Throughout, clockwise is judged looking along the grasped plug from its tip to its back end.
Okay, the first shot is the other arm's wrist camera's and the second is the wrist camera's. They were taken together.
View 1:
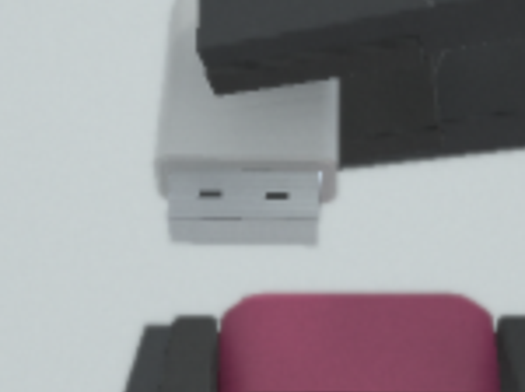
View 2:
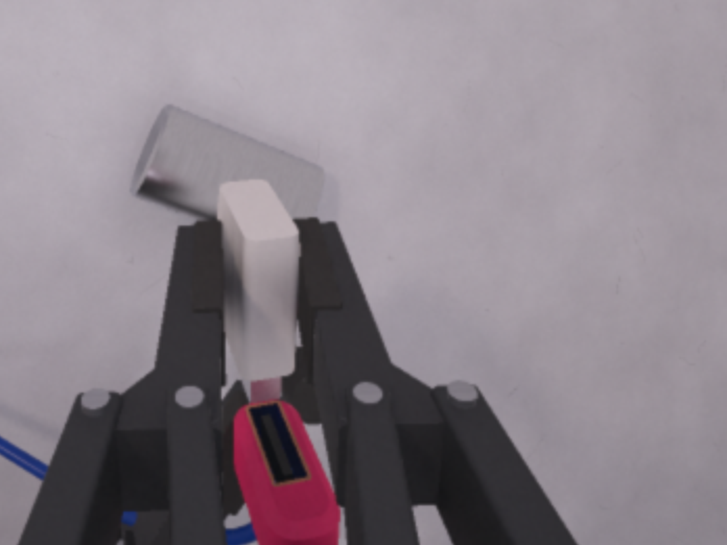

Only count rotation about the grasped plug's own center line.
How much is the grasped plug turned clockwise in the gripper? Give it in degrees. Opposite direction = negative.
13
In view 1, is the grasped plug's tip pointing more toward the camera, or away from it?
toward
